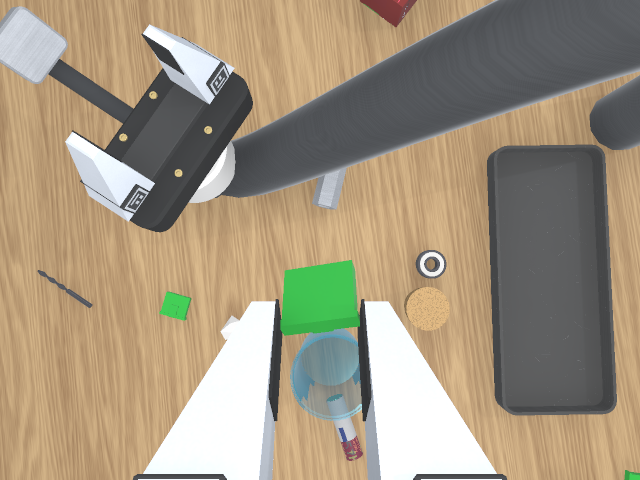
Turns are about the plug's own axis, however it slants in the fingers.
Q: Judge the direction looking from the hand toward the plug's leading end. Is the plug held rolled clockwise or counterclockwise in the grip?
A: Counterclockwise

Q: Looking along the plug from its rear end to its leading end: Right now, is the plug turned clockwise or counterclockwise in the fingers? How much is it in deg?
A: 15° counterclockwise

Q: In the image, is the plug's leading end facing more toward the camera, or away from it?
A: Away

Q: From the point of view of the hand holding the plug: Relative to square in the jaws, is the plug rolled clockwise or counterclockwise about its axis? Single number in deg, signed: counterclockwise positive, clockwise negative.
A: 15
